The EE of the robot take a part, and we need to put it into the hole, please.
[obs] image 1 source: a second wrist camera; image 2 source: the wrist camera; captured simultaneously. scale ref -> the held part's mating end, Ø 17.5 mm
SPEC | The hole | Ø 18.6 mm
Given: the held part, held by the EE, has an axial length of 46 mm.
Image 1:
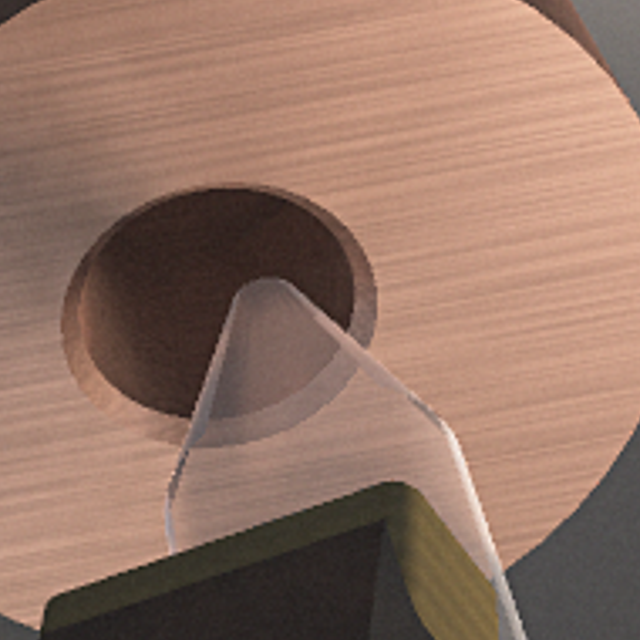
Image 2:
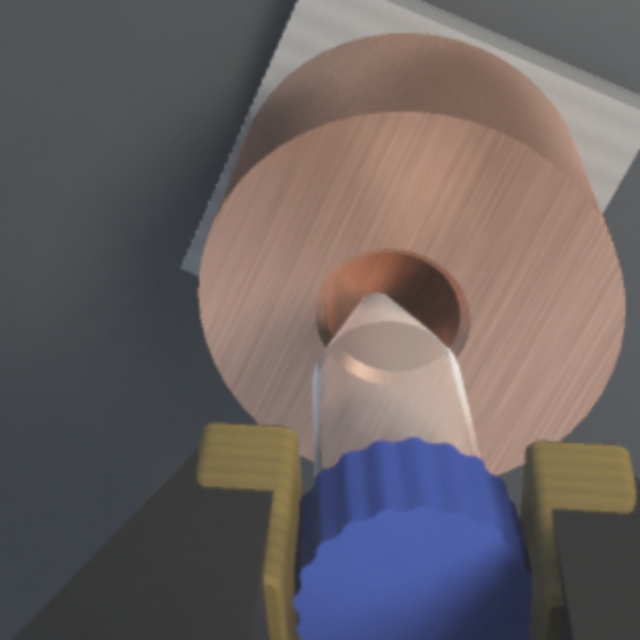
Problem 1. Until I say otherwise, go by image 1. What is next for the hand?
Tilt the part's rear end 6 deg towards the camera, pivoting on its tip. Shift the part 3.1 mm left and 3.4 mm away from the camera. Then guide it straight in.
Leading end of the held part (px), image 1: (265, 304)
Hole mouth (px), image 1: (220, 318)
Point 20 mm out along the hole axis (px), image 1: (263, 537)
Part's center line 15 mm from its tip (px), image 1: (312, 486)
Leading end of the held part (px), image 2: (376, 307)
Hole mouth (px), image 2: (392, 318)
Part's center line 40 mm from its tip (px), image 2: (409, 554)
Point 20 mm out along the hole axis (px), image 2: (389, 415)
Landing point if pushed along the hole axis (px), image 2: (377, 291)
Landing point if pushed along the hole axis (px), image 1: (256, 267)

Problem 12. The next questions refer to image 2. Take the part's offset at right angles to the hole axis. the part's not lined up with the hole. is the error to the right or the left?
to the left
